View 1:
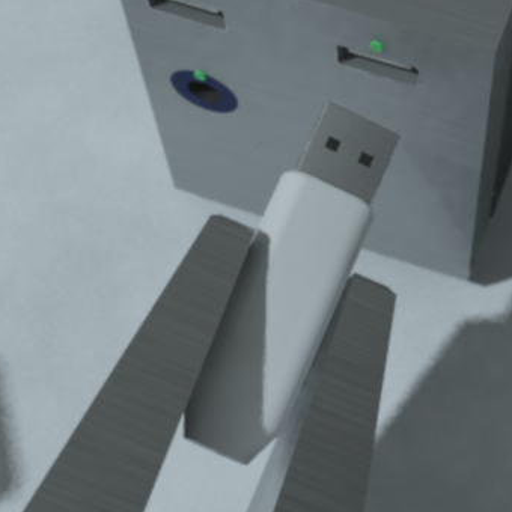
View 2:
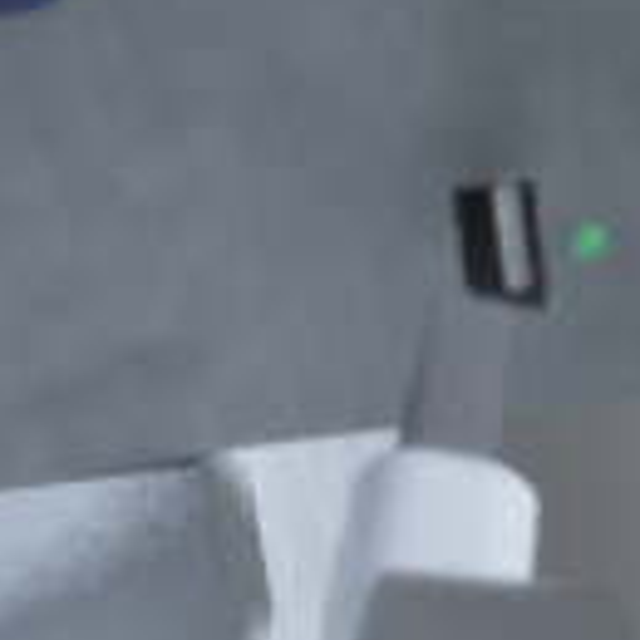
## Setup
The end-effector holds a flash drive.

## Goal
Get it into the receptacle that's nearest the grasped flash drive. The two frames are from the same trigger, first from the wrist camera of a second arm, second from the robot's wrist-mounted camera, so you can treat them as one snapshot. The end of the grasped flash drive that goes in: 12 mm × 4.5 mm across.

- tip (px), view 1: [361, 121]
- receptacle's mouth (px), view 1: [377, 65]
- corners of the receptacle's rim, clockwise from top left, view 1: [336, 44], [418, 68], [418, 86], [337, 63]
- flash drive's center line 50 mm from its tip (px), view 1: [222, 434]
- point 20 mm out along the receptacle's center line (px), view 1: [331, 179]
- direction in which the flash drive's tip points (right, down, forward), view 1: [0.39, -0.89, 0.23]
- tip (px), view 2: [454, 361]
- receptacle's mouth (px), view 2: [499, 250]
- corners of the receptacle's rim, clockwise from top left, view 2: [446, 188], [533, 176], [549, 308], [468, 319]
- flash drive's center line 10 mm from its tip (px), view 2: [437, 497]
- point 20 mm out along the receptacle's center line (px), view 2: [531, 525]
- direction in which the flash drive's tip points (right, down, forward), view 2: [0.13, -0.73, 0.67]
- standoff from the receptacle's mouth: 0.0079 m
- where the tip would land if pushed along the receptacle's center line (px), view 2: [445, 260]
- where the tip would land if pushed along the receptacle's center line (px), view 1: [379, 78]
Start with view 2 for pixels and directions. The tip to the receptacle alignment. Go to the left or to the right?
right
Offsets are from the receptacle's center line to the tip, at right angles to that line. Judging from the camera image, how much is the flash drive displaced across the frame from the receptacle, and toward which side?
3.4 mm toward the left
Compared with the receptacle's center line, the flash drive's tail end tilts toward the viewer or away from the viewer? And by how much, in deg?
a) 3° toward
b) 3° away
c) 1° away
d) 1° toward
a
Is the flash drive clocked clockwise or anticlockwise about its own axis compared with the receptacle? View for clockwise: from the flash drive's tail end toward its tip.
clockwise
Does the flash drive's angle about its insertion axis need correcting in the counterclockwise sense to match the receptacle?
Yes.
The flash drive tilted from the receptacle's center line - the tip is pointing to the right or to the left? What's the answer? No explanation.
right
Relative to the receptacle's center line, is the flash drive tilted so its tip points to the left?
no
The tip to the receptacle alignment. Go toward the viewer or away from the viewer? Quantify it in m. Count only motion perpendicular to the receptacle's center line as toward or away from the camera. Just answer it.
toward, 0.0004 m
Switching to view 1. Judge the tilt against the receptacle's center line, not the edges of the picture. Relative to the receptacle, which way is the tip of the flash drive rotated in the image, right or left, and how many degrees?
Right, 2 degrees
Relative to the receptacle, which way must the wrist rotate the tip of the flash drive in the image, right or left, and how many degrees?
Left, 2 degrees
